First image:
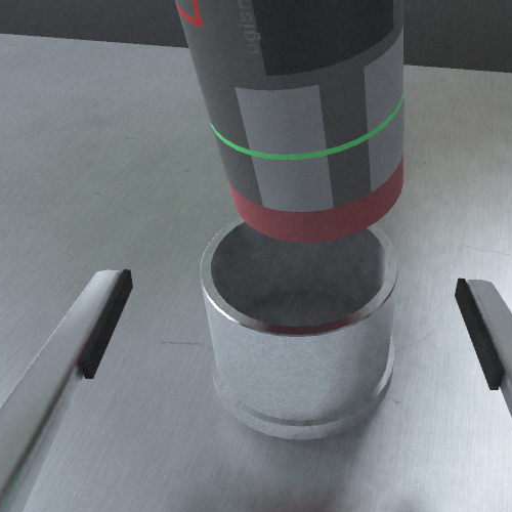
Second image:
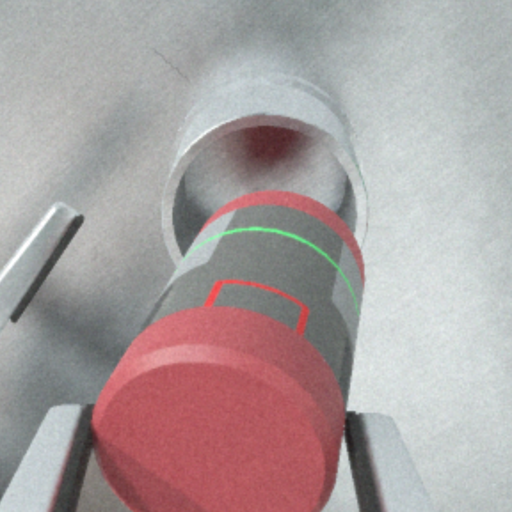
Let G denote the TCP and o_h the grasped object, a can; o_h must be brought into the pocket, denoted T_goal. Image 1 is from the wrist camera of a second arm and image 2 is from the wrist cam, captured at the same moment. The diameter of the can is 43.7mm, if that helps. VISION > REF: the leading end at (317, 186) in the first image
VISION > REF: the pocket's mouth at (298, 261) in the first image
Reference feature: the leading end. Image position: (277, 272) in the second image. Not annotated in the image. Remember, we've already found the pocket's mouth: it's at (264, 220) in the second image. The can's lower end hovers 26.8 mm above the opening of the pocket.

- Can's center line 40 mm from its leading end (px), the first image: (296, 40)
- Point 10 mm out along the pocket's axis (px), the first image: (297, 234)
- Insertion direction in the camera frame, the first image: [0.04, 0.73, 0.69]
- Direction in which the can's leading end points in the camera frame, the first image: [0.15, 0.64, 0.75]
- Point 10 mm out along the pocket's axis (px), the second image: (263, 233)
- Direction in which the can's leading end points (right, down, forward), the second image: [0.21, -0.54, 0.81]
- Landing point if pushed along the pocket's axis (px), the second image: (276, 235)
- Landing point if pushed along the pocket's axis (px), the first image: (317, 263)

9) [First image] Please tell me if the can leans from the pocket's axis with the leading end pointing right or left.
Right

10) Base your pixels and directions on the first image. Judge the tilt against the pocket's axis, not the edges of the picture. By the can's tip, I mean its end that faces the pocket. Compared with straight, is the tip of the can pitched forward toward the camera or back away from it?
The tip is pitched back away from the camera.

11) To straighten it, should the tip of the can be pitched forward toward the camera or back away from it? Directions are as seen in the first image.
The tip should be pitched forward toward the camera.

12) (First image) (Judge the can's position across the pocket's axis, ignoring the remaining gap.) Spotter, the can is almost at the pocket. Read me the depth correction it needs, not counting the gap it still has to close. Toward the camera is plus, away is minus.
-1.2 mm

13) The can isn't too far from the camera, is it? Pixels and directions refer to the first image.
No, it isn't.

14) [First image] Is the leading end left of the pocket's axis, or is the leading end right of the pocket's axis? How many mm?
Right, 5.5 mm

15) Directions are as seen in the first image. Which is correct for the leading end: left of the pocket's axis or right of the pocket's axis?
Right

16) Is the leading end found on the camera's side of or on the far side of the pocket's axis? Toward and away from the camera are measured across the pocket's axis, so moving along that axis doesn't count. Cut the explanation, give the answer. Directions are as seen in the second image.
Far side

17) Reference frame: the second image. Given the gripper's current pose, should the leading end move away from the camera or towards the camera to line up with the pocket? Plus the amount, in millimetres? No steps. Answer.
Towards, 4.4 mm
